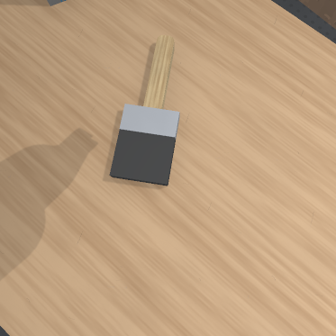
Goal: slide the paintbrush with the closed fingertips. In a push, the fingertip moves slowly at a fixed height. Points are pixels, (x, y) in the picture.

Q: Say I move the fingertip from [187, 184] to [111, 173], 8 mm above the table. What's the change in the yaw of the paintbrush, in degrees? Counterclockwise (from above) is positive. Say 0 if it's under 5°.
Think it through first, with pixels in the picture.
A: In the picture, it goes mostly left.
The center of mass is at [151, 119].
The push's line passes below the center of mass.
Pushing left, below the center of mass, turns it clockwise.
Answer: -33
